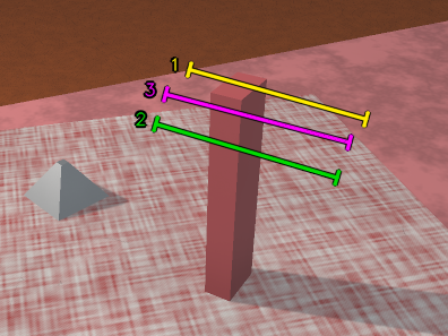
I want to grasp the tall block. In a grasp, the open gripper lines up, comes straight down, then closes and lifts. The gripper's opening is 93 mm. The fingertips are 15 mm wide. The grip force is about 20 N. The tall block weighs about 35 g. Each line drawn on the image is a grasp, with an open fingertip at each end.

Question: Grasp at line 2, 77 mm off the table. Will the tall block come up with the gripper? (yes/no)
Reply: yes
